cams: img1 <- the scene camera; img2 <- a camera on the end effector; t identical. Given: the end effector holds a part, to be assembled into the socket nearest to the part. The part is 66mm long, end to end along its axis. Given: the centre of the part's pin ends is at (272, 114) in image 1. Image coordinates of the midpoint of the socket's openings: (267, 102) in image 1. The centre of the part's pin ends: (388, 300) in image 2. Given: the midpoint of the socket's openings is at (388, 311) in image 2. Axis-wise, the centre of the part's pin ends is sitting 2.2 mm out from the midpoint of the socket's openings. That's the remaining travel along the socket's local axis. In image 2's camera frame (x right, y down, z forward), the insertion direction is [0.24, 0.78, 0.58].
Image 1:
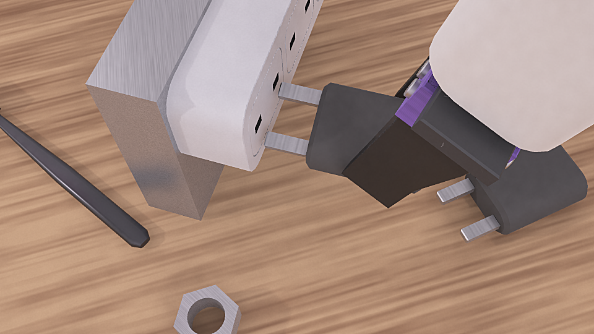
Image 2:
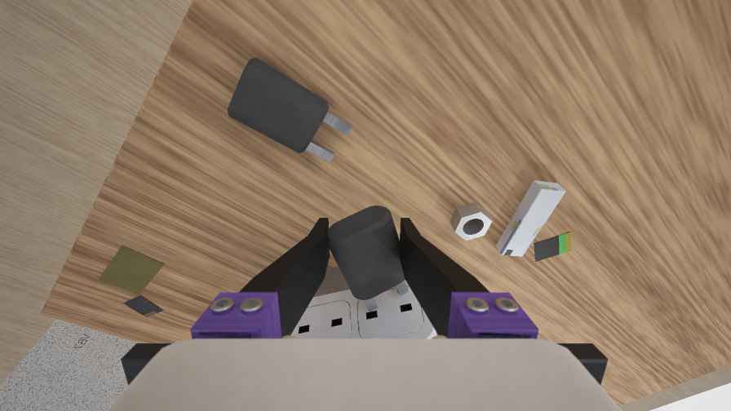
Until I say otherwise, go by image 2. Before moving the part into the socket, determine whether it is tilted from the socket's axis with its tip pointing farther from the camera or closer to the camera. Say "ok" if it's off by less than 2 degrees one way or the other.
closer

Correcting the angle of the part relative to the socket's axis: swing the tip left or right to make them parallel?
left

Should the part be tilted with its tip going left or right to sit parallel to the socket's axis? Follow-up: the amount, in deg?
left, 2 degrees

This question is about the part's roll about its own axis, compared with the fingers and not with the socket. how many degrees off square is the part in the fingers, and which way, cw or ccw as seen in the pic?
21° ccw

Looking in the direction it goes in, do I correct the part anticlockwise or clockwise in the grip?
clockwise

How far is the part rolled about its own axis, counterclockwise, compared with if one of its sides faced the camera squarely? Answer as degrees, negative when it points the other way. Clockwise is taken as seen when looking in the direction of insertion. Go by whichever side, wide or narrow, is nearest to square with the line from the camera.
6

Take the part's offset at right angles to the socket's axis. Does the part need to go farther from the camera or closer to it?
Closer to the camera, by 6 mm.

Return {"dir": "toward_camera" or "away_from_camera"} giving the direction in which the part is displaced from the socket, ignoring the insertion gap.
{"dir": "away_from_camera"}

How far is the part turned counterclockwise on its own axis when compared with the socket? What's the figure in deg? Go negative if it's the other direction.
17
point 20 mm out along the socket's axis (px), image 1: (314, 114)
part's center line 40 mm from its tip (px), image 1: (366, 136)
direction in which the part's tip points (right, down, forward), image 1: [-0.97, -0.23, 0.11]
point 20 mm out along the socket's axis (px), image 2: (382, 291)
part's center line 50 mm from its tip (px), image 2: (365, 244)
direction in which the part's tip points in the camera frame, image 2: [0.29, 0.79, 0.54]
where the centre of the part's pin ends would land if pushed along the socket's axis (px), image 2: (388, 302)
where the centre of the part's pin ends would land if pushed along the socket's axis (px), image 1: (267, 113)
